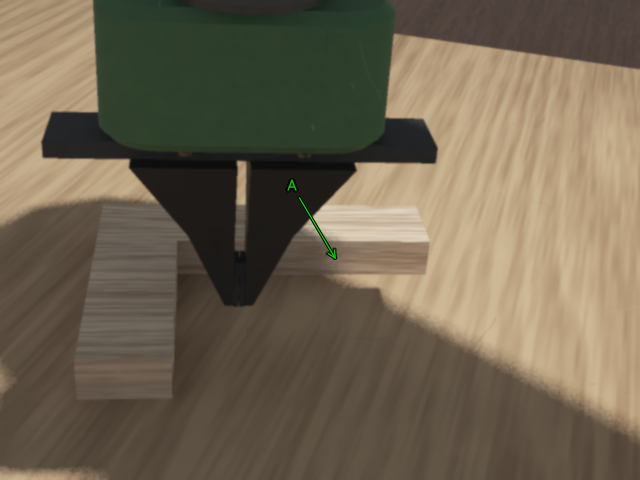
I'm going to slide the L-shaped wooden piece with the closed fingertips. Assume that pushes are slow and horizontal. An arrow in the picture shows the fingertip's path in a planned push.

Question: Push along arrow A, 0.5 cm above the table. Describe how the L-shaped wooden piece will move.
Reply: It slides, and turns clockwise by about 20° (seen from above).
